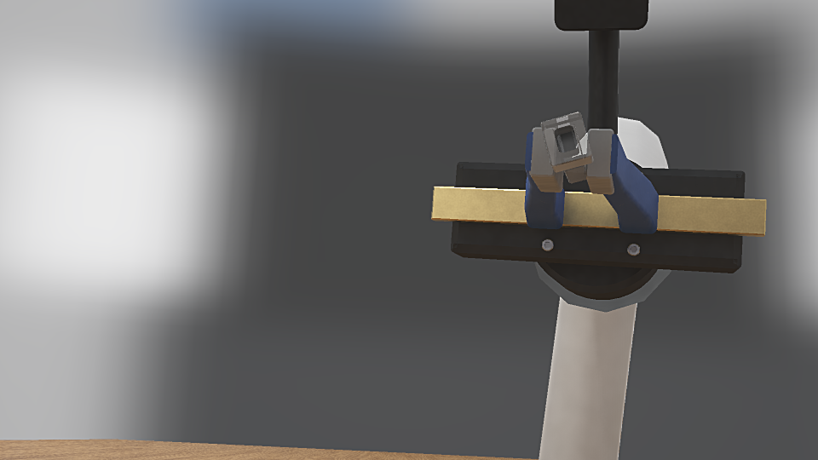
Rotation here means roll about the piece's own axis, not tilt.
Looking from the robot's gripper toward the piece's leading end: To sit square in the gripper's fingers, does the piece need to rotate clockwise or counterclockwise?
counterclockwise
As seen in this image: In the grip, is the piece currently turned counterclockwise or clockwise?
counterclockwise
